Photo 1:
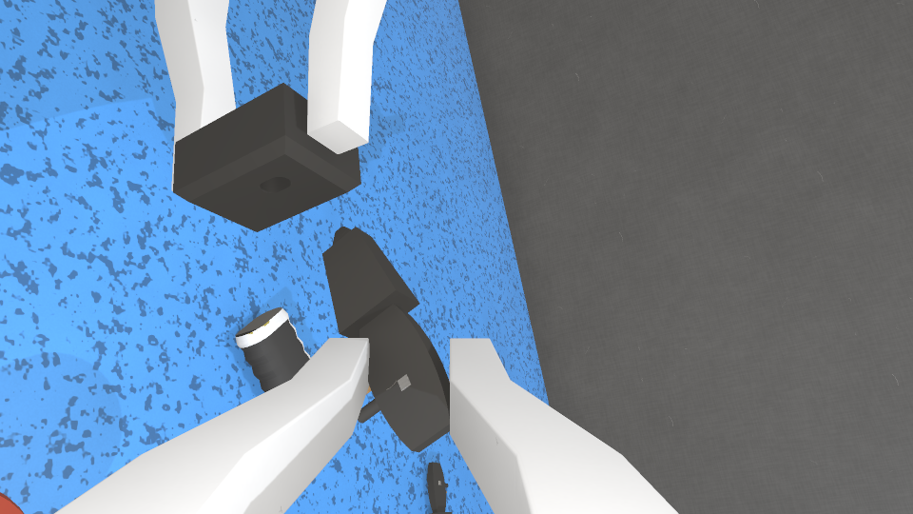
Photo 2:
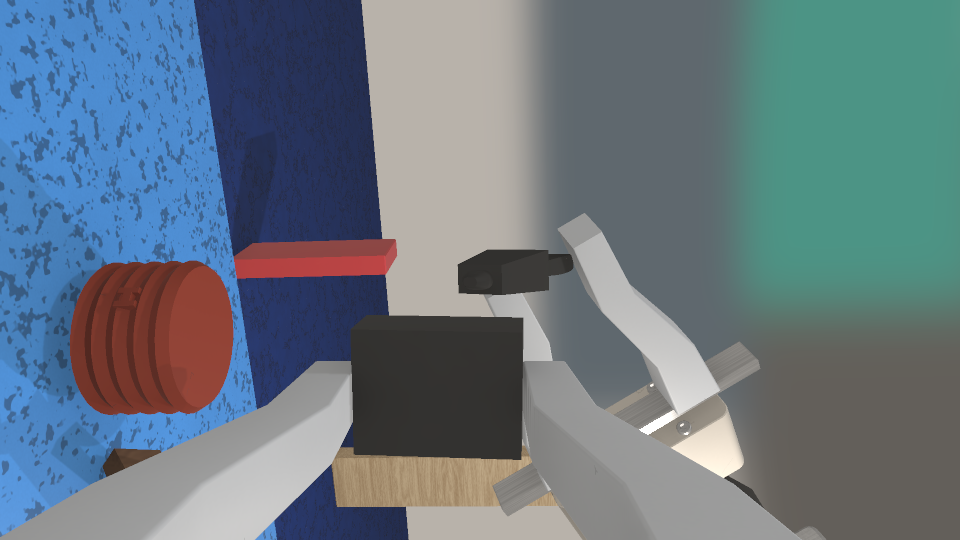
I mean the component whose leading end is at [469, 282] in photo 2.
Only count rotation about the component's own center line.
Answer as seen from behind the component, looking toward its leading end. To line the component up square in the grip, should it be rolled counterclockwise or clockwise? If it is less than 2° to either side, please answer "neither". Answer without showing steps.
Clockwise
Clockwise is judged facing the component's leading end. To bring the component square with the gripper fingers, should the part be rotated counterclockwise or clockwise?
Counterclockwise
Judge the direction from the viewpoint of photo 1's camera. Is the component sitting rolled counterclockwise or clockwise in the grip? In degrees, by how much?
32° counterclockwise
